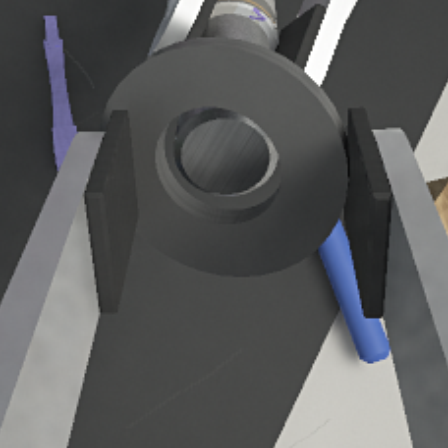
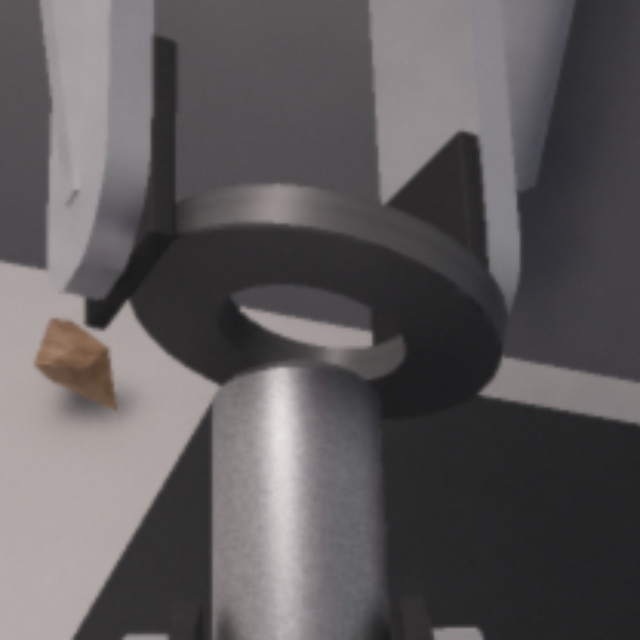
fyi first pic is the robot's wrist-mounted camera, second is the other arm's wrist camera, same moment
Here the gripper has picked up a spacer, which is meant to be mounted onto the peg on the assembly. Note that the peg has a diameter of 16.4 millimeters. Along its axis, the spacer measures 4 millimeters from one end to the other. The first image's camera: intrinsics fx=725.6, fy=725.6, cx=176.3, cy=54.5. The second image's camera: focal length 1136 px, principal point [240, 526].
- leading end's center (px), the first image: [223, 154]
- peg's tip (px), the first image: [225, 157]
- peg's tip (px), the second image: [295, 390]
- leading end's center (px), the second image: [310, 337]
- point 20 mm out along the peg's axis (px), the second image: [290, 214]
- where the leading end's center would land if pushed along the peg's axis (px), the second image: [311, 377]
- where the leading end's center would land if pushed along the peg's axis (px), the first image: [224, 139]
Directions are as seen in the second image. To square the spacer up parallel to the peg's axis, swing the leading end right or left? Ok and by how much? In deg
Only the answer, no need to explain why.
right, 13.3°
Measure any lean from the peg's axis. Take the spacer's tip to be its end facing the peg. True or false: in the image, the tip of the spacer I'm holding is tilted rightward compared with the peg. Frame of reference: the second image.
False
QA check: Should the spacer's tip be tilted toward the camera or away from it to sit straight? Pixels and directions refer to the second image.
The tip should be tilted 1.8° away from the camera.
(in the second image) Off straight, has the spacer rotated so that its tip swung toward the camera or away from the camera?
Toward the camera
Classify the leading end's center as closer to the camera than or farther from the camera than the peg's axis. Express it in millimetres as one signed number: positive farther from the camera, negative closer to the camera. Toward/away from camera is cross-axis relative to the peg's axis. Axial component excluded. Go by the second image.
-3
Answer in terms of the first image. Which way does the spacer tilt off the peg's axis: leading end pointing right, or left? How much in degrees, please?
right, 12.8°
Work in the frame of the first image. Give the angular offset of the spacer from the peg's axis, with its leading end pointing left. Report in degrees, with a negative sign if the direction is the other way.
-12.8
